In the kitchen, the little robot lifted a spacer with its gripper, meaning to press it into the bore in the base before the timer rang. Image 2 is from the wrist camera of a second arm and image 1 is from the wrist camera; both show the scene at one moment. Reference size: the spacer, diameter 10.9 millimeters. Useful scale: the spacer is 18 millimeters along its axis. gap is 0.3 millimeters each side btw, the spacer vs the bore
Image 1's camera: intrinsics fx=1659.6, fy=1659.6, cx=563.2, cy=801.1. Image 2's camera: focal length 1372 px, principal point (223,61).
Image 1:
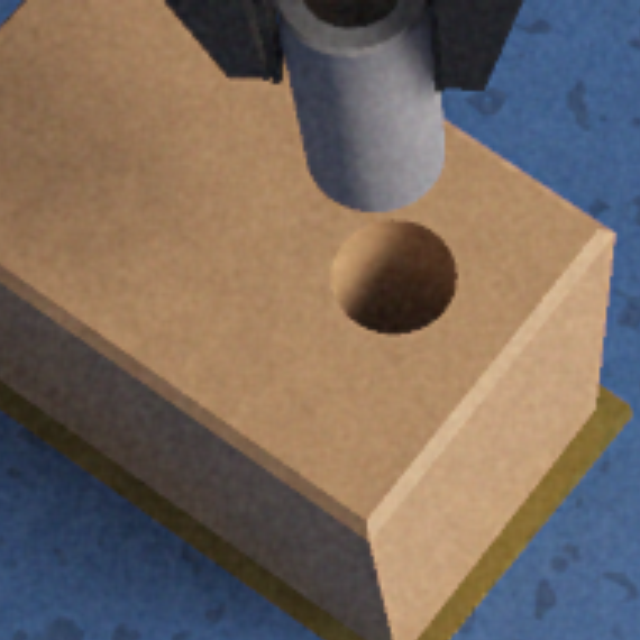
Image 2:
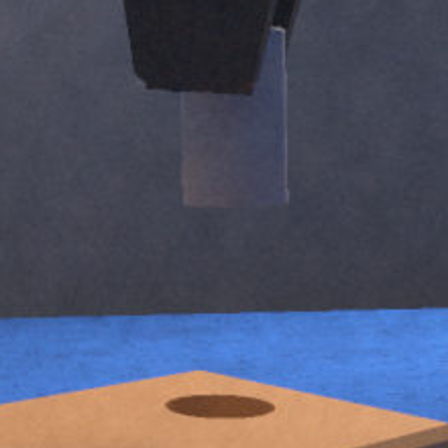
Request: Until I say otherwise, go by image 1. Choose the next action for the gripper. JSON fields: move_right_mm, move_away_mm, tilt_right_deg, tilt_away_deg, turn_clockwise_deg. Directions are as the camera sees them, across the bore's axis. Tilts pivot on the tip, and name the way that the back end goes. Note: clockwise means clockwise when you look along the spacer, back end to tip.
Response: {"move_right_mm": 0.1, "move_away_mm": 1.1, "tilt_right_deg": 0, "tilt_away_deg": -2, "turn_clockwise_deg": 0}
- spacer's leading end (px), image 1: (375,151)
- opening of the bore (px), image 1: (394,276)
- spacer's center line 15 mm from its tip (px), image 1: (355,16)
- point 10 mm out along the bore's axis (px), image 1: (386,216)
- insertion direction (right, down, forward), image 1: [-0.03, 0.21, 0.98]
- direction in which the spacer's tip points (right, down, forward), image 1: [-0.02, 0.24, 0.97]
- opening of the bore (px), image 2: (219,406)
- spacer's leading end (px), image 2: (235,203)
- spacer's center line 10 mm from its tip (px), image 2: (233,106)
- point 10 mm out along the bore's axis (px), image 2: (222,309)
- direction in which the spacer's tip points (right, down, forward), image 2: [0.02, 1.00, -0.03]
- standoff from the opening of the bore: 21 mm
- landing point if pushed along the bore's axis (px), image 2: (230,406)
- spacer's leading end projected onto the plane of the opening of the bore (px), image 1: (394,287)
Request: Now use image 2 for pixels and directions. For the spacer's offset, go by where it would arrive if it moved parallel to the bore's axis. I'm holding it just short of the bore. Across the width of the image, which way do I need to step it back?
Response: To the left.
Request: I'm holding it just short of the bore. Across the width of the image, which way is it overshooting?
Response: To the right.
